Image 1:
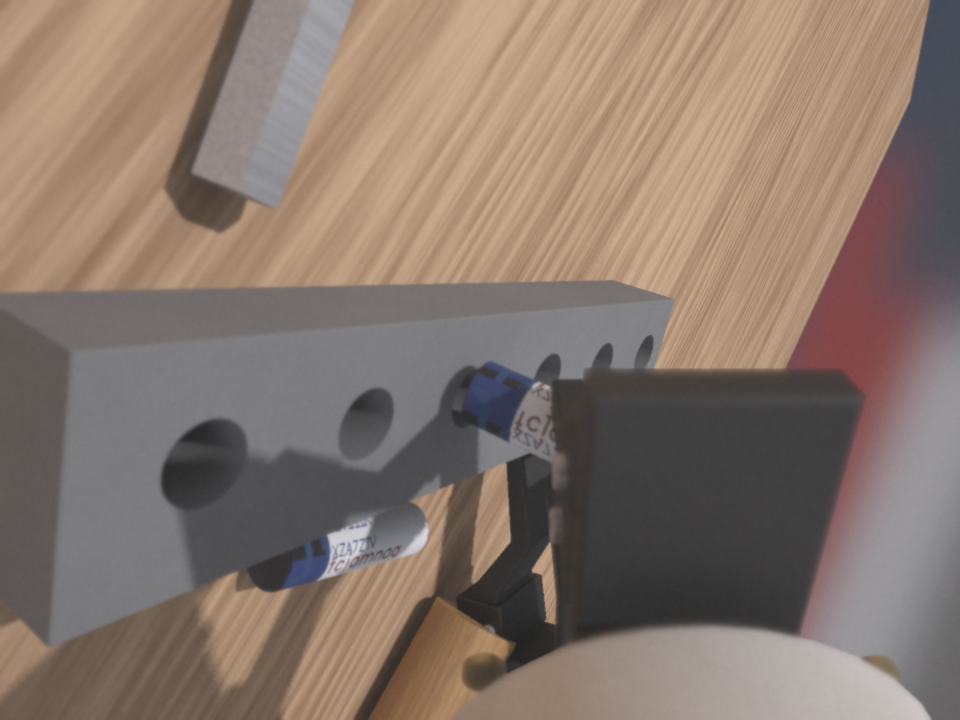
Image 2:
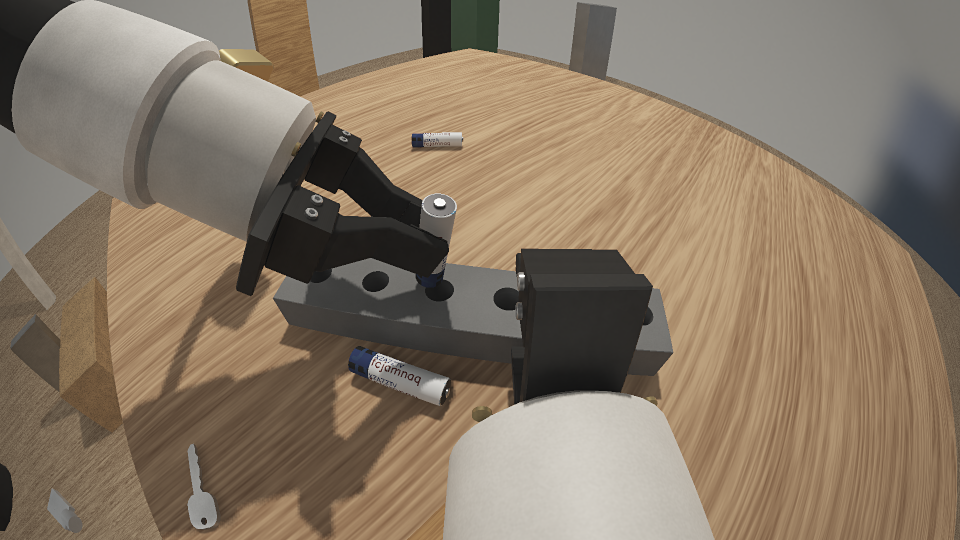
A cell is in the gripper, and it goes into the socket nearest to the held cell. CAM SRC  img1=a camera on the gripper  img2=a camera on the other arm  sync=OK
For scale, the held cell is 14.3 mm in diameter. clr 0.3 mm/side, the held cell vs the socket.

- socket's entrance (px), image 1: [472, 398]
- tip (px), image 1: [477, 390]
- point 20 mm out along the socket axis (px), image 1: [546, 431]
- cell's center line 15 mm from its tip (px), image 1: [538, 419]
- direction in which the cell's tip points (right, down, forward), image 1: [-0.87, -0.39, 0.32]
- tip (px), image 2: [429, 276]
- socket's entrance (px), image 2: [439, 290]
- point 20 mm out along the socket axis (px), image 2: [436, 262]
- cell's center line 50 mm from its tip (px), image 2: [439, 204]
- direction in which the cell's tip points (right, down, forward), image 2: [-0.19, 0.59, 0.78]
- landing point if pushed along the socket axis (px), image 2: [429, 282]
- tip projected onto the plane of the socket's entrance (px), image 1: [461, 383]
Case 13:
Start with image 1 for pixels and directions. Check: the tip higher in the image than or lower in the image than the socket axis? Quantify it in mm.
higher, 1.9 mm
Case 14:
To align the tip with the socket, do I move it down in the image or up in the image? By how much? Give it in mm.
down, 1.9 mm
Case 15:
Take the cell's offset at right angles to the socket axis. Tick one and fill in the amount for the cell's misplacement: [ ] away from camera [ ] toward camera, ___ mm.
Toward camera, 7.2 mm
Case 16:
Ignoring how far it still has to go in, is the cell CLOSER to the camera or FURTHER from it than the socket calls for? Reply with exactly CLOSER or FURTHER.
CLOSER
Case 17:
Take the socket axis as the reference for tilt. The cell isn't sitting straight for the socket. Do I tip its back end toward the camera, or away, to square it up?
Toward
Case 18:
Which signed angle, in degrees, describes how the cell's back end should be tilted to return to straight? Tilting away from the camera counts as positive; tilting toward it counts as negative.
-12°
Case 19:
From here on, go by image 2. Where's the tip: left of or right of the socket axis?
left
